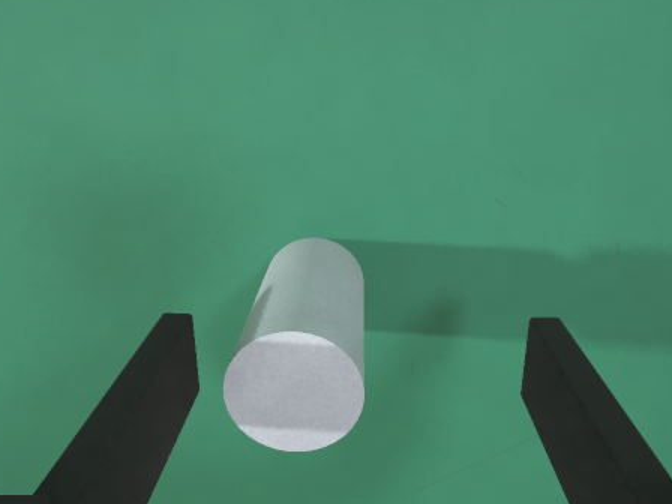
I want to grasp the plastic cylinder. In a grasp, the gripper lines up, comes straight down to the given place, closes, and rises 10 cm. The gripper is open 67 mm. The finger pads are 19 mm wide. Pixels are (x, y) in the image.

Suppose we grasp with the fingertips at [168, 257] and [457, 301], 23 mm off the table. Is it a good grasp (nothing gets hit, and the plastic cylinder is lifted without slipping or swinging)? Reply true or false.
true
